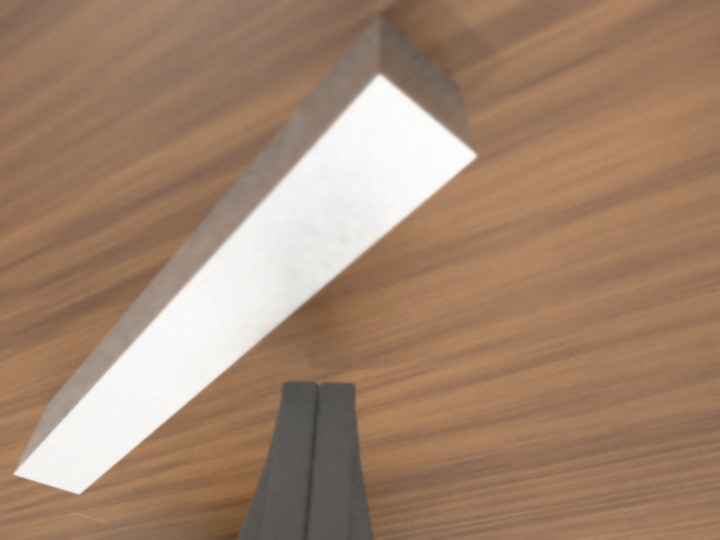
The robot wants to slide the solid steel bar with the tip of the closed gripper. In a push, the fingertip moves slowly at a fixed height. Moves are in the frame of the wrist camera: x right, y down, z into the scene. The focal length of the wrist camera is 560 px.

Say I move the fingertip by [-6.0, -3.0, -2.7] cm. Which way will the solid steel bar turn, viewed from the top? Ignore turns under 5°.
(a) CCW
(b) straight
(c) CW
c
